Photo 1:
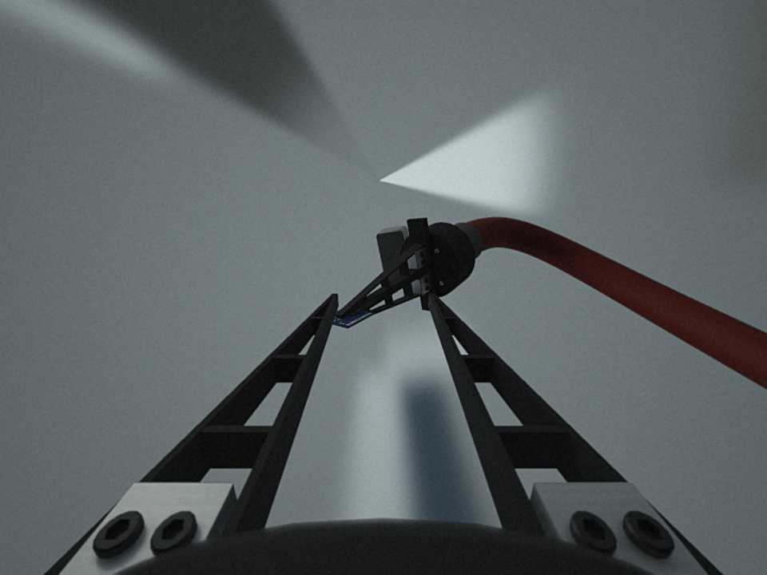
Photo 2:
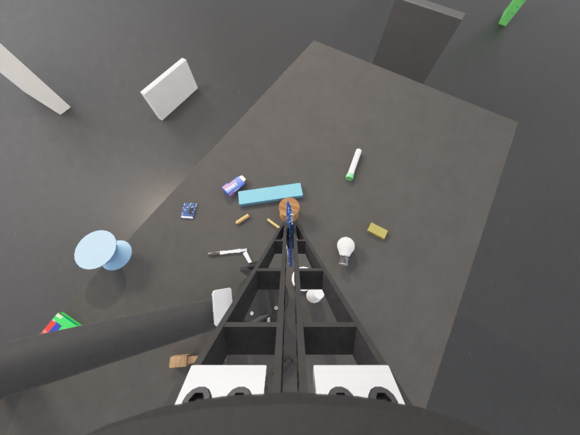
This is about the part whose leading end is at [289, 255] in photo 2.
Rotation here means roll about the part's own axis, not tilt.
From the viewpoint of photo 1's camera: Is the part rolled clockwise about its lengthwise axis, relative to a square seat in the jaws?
Yes

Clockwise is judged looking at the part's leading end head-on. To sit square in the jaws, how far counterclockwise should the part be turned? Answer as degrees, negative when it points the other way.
+5

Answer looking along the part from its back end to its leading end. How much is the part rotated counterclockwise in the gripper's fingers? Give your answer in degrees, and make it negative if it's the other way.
+5
